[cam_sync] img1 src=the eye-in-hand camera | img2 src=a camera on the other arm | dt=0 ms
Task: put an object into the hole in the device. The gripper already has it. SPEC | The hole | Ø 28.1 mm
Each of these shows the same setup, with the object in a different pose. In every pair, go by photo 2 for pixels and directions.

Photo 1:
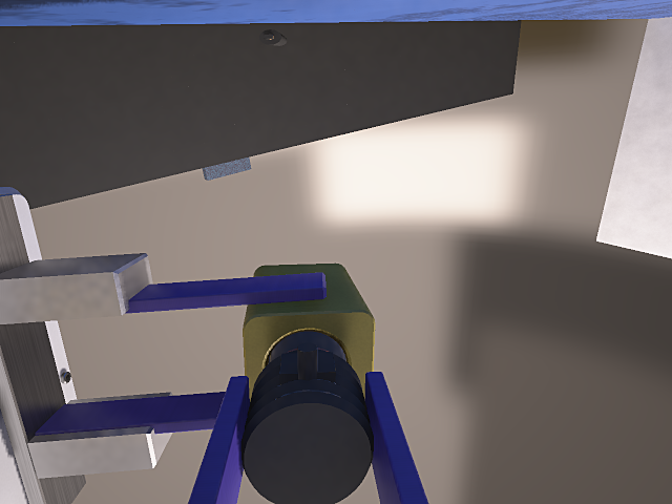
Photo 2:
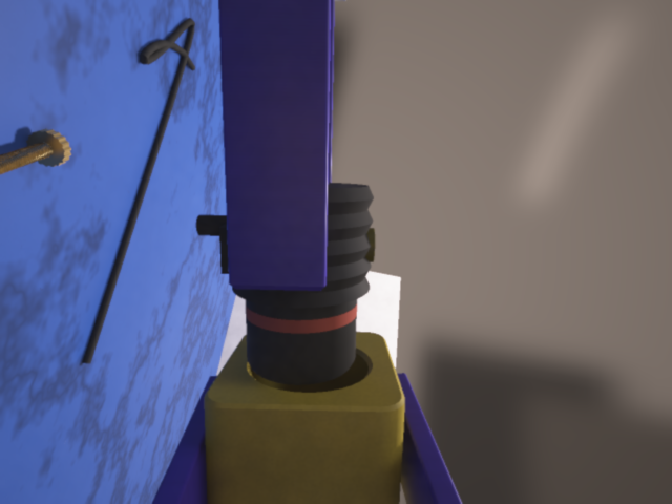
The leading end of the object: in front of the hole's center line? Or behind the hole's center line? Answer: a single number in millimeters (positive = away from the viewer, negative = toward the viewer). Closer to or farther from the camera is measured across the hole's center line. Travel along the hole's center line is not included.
0
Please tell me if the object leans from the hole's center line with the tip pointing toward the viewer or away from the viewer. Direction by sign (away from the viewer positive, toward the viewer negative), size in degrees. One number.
4
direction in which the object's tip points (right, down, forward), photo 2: [-0.02, 0.98, 0.22]

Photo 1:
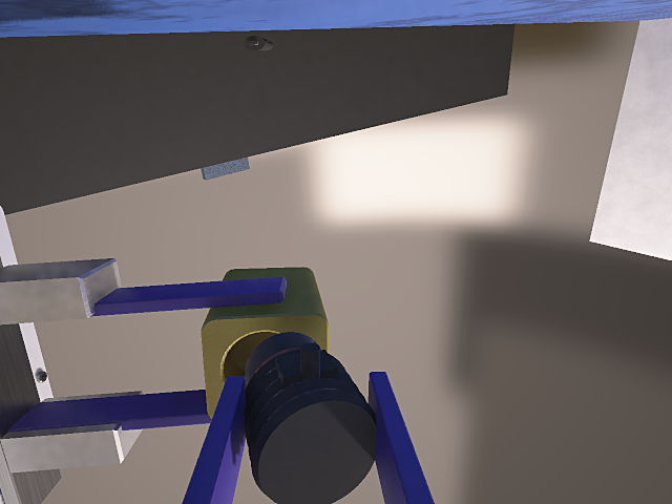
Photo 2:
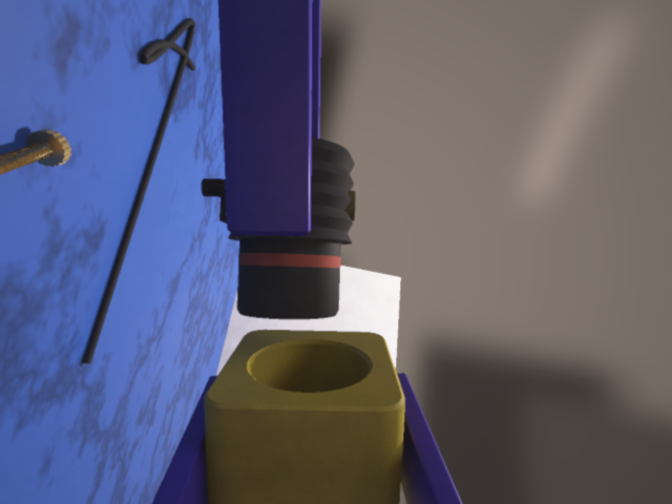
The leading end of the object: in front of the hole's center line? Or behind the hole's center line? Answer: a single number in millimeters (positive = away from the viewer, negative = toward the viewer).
8
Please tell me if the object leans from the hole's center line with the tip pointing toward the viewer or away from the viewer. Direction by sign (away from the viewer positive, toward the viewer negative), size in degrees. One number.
-11
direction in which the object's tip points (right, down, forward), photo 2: [-0.03, 1.00, -0.04]

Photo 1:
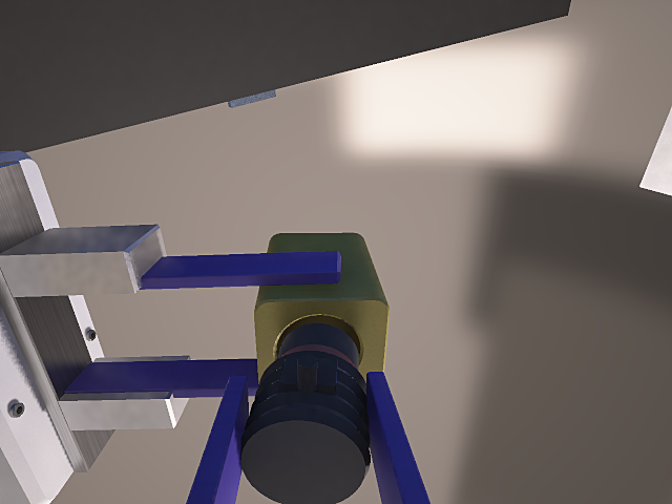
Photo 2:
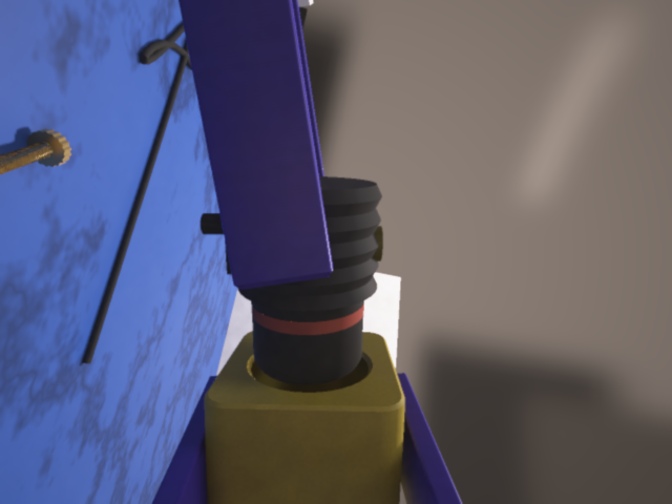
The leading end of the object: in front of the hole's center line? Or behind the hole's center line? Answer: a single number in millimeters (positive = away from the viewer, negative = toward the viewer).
0
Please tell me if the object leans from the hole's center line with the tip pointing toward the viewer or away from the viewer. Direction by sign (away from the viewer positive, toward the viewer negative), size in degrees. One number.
7
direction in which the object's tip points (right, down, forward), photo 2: [-0.02, 0.96, 0.27]
